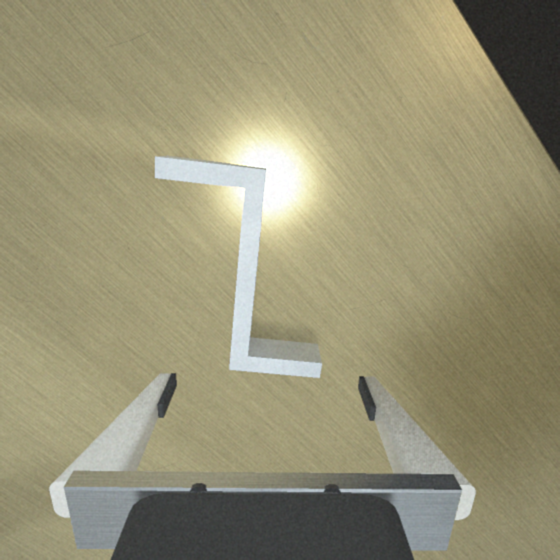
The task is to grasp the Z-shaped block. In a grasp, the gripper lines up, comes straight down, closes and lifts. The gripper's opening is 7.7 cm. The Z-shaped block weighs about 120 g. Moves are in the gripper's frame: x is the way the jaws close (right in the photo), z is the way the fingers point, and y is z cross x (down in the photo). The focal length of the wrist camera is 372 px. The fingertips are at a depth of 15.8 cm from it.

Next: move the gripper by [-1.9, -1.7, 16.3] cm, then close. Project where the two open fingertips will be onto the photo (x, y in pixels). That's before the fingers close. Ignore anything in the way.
[201, 244] and [295, 247]

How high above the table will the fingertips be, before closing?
0.8 cm

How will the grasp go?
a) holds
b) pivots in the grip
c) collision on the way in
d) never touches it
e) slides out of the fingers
a

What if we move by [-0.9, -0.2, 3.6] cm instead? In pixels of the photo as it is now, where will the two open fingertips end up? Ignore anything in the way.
[176, 333] and [326, 336]

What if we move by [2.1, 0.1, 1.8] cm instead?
[231, 358] and [393, 361]
